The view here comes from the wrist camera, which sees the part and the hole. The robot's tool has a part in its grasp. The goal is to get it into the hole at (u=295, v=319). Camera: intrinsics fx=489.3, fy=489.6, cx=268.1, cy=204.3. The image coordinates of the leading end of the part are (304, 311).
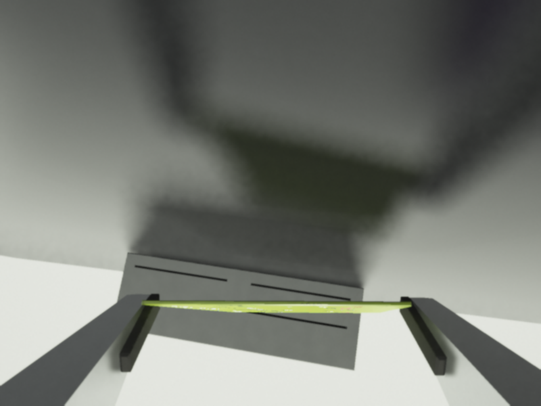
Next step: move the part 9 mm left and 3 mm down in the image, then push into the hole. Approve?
No. Twist the part 9° clockwise, as seen from its tail end. Then make that move, and guide it straight in.
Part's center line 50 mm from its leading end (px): (290, 307)
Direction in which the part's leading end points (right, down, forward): [0.15, 0.23, 0.96]
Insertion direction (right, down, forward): [0.12, 0.23, 0.97]
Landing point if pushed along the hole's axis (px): (312, 313)
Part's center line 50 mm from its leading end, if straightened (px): (295, 308)
